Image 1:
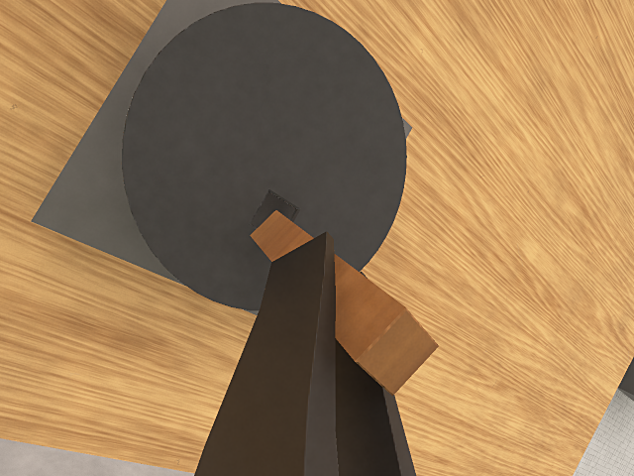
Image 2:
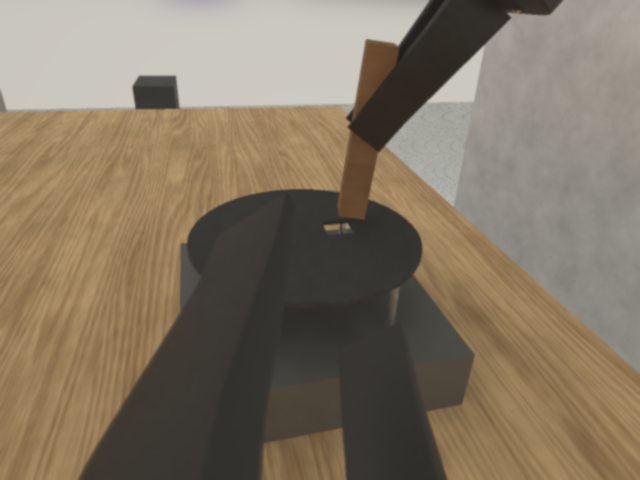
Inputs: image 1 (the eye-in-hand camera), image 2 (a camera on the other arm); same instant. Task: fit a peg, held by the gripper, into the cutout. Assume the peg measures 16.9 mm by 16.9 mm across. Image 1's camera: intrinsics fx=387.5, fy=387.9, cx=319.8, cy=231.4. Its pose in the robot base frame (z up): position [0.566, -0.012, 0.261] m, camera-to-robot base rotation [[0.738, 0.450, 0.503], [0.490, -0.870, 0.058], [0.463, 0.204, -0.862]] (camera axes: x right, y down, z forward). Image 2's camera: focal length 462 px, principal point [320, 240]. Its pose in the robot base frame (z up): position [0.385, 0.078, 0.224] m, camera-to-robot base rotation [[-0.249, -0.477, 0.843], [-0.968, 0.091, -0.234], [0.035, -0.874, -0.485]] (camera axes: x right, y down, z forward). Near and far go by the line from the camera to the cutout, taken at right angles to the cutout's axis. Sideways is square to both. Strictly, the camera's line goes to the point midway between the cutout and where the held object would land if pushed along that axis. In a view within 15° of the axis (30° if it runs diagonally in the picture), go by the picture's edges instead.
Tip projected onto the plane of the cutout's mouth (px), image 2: [349, 225]
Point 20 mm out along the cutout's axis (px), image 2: [340, 198]
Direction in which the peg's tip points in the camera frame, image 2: [-0.13, 0.86, 0.49]
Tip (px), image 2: [350, 212]
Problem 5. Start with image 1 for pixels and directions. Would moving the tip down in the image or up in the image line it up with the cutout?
Up
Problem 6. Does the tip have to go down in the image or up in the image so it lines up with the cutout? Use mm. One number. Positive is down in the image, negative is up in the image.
-7.6
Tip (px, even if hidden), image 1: [274, 234]
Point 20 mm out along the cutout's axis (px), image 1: [291, 224]
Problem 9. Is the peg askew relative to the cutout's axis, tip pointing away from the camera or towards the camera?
Away
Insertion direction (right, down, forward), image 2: [-0.03, 0.87, 0.48]
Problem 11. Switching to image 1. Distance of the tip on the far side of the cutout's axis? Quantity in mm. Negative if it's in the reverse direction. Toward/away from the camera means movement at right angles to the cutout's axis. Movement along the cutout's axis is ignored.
-0.2
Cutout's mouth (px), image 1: [275, 216]
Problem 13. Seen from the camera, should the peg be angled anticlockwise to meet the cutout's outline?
Yes
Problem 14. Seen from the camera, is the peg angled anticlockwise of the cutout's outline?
No
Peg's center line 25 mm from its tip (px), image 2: [357, 176]
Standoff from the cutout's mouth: 9.4 mm
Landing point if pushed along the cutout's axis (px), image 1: [267, 230]
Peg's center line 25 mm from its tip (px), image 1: [292, 250]
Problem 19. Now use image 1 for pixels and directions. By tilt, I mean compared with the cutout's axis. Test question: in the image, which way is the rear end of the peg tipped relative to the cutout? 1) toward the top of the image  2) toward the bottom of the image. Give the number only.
2
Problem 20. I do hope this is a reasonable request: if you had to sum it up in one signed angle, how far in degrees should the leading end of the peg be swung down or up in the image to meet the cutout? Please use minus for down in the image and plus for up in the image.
-5°
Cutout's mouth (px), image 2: [338, 226]
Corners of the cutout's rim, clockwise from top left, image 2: [321, 221], [347, 219], [356, 231], [328, 234]
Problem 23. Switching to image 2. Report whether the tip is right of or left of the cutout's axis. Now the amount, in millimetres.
7.2 mm right
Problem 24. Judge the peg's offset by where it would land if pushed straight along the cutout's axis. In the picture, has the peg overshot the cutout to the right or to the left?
It has overshot to the right.
